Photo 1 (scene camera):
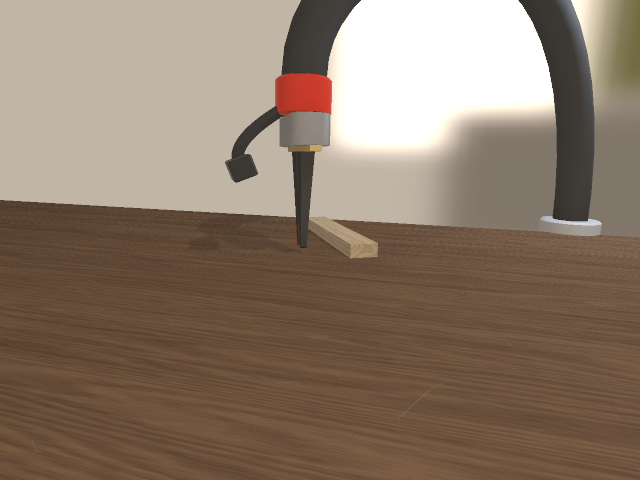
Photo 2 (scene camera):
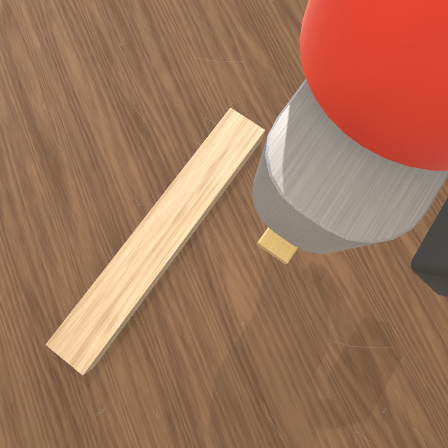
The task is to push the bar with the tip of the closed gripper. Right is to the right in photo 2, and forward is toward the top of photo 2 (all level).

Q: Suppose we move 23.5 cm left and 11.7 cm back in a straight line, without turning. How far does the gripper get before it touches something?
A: About 9.6 cm
